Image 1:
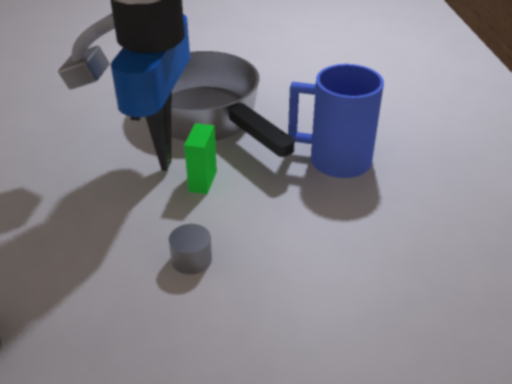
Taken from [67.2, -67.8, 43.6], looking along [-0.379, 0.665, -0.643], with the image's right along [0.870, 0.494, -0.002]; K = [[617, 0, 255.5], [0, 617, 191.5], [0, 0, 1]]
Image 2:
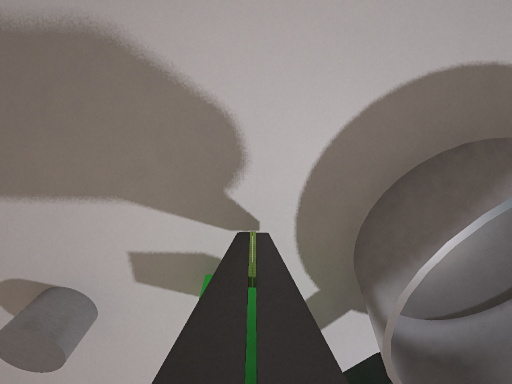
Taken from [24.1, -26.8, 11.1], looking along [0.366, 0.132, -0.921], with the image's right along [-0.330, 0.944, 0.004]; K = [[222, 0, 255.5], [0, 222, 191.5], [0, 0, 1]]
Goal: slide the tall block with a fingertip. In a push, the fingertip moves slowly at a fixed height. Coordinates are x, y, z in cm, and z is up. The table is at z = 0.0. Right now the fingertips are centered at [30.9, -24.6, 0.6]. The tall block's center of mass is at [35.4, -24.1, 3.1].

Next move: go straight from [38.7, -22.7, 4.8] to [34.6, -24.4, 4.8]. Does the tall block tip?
Yes.
